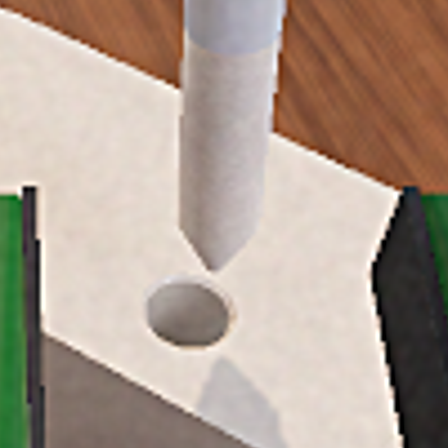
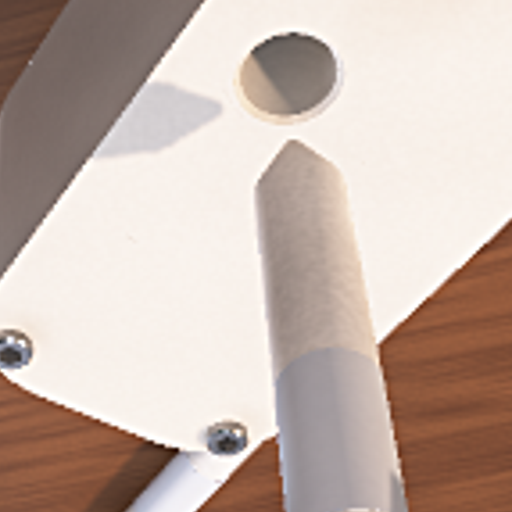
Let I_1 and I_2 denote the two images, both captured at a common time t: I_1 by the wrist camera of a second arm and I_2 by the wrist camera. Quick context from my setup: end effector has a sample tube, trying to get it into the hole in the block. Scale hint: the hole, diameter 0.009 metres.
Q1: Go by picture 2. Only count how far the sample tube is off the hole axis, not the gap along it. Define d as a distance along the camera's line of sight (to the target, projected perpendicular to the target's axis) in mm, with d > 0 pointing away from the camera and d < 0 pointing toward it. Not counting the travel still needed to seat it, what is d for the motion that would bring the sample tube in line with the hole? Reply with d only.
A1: -1.4
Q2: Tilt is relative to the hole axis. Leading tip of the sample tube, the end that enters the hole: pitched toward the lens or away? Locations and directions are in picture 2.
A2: Away
